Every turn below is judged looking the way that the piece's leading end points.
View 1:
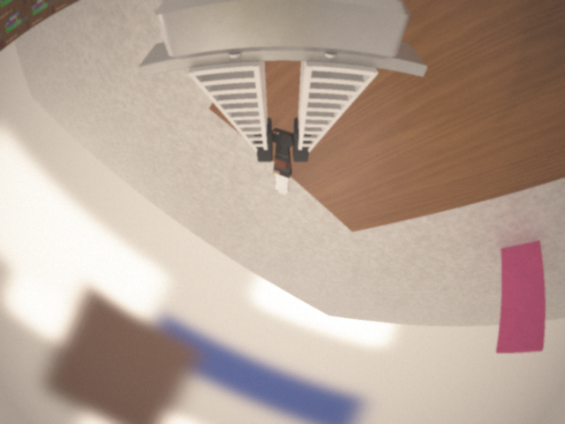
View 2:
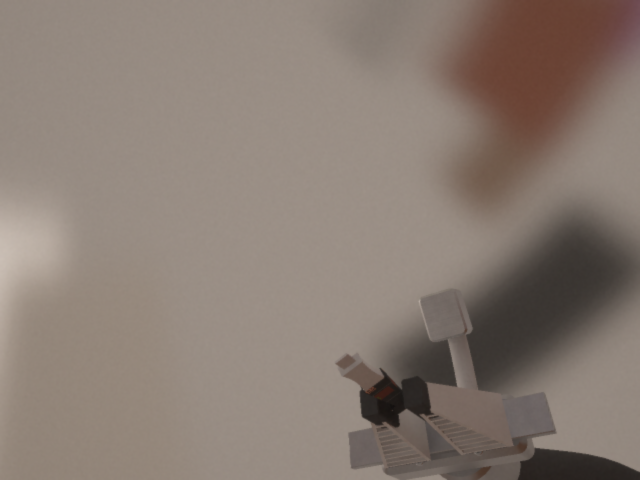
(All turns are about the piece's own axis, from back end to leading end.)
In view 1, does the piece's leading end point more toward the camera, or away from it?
away

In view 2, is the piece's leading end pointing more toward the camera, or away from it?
toward

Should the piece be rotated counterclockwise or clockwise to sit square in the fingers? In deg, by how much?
counterclockwise, 23°

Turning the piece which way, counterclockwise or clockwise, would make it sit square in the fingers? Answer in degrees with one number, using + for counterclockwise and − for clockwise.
23
